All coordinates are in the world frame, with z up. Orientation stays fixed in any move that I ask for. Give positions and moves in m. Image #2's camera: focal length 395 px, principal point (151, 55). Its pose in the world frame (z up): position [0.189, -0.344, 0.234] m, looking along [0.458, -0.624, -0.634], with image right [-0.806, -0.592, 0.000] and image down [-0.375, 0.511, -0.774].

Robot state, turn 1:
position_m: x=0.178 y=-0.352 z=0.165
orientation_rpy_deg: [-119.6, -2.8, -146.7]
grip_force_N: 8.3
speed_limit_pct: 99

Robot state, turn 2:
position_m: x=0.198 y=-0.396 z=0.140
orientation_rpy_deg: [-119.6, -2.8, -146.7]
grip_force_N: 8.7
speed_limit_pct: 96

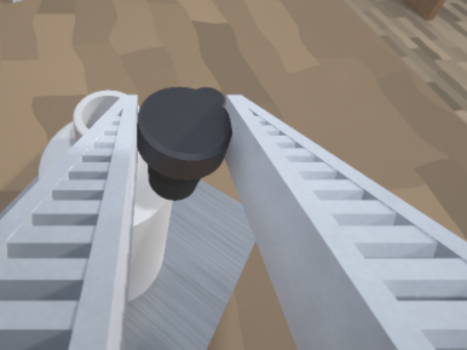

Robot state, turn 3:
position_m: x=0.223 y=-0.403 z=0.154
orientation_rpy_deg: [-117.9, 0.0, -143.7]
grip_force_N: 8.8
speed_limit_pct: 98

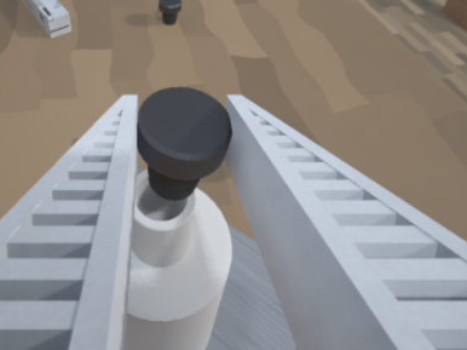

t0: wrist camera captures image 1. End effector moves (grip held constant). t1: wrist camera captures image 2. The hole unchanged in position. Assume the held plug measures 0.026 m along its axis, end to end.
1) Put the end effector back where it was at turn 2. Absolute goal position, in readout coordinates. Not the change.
x=0.198 y=-0.396 z=0.140
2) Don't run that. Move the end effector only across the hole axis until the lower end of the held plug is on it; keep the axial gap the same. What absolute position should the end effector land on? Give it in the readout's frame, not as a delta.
x=0.228 y=-0.405 z=0.154
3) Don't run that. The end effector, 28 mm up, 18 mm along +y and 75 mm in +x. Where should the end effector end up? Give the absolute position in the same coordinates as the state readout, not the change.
x=0.298 y=-0.385 z=0.182
